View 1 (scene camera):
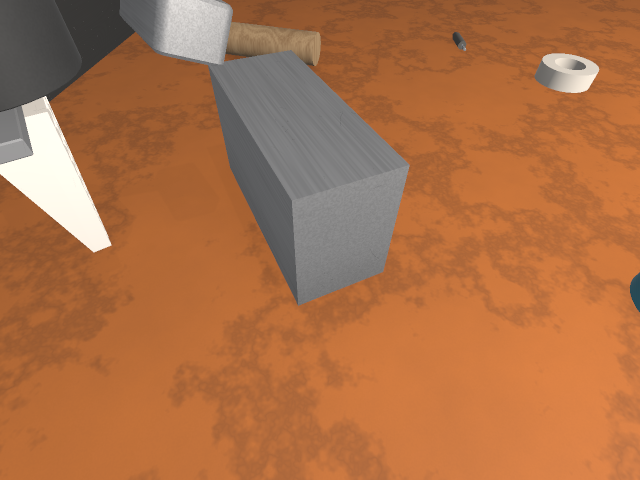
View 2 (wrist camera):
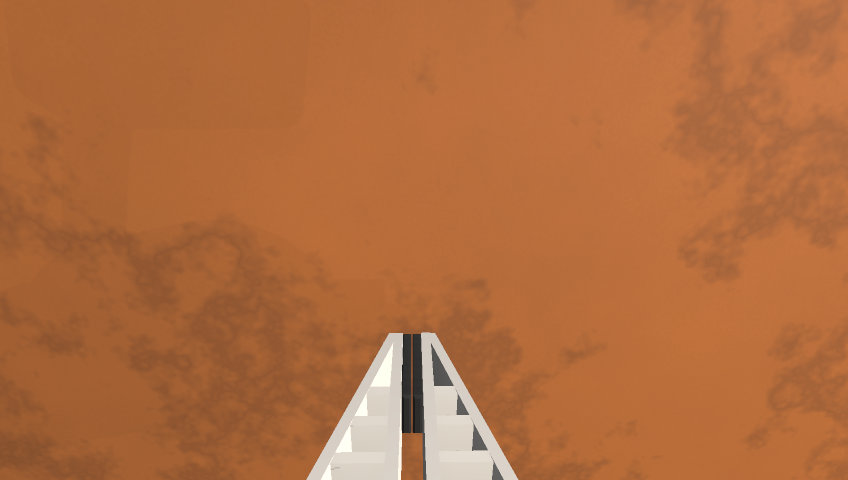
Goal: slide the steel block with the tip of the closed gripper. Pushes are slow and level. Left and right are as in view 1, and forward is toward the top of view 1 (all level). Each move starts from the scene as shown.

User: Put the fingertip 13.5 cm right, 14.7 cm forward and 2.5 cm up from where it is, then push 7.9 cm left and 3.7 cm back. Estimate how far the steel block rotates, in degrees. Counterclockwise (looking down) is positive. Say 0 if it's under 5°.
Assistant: 33

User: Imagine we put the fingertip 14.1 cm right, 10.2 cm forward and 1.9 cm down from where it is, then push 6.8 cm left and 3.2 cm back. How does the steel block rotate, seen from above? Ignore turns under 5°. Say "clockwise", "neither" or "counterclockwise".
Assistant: counterclockwise

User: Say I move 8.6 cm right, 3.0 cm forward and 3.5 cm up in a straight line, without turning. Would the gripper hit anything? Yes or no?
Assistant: Yes

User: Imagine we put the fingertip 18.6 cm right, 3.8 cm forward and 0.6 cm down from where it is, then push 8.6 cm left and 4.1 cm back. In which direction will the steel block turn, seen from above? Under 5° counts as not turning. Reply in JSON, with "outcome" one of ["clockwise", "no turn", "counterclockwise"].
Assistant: {"outcome": "clockwise"}

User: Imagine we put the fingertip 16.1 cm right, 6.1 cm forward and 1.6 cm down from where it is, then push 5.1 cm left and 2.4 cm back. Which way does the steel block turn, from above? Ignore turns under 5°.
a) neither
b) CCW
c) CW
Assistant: c

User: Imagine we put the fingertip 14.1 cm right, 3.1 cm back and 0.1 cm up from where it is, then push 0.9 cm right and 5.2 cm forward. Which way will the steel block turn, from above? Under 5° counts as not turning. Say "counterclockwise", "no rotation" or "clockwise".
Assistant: counterclockwise

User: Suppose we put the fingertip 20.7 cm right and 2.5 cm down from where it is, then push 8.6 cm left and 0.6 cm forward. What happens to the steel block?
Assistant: It slides, and turns clockwise by about 35° (seen from above).

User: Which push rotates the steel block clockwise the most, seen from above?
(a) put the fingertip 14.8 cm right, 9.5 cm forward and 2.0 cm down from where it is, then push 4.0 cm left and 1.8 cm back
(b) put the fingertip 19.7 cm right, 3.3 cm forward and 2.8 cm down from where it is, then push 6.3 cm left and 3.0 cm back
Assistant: (b)

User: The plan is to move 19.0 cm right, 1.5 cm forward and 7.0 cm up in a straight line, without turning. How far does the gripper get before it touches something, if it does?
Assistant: About 9.6 cm
